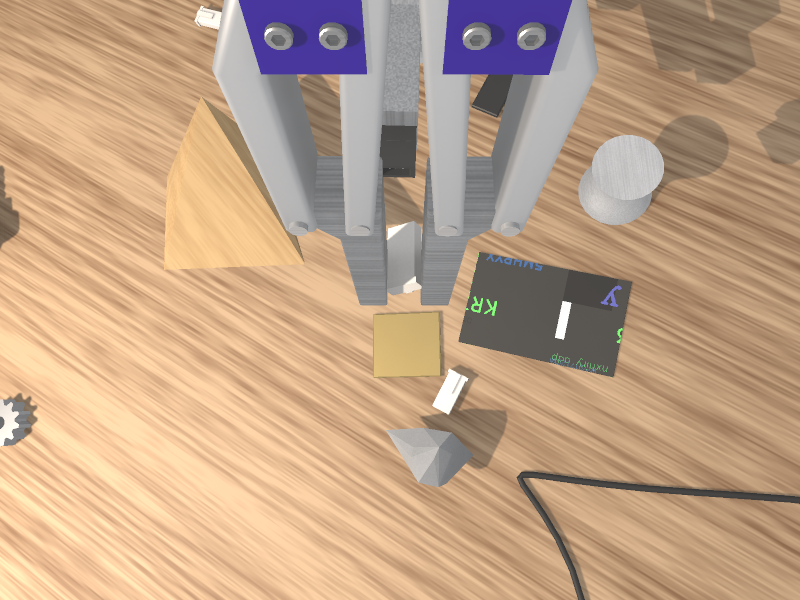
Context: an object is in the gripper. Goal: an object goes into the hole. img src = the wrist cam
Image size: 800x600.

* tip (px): (404, 227)
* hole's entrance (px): (396, 171)
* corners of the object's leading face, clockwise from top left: (387, 228), (414, 220), (421, 226), (394, 234)
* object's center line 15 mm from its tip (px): (404, 267)
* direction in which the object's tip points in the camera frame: [0.01, -0.92, 0.39]
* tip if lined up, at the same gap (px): (393, 241)
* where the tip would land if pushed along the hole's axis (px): (406, 153)
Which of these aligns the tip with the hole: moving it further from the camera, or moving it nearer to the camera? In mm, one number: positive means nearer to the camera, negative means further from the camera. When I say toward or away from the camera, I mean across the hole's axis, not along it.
-13.6
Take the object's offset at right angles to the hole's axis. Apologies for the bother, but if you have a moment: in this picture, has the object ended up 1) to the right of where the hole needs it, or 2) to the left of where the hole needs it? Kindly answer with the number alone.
1
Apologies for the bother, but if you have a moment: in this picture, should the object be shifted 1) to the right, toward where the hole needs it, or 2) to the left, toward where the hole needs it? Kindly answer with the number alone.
2
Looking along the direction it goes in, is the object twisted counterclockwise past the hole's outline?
Yes.
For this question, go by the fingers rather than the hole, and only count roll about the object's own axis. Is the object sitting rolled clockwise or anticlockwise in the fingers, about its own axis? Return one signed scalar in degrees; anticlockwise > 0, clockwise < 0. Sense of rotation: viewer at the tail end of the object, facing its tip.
31
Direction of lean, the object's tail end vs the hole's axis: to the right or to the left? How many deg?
1° right
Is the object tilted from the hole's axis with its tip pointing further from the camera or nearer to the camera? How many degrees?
8° further
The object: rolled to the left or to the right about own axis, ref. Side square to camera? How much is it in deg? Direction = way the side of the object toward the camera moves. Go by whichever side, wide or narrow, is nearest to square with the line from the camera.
31° left
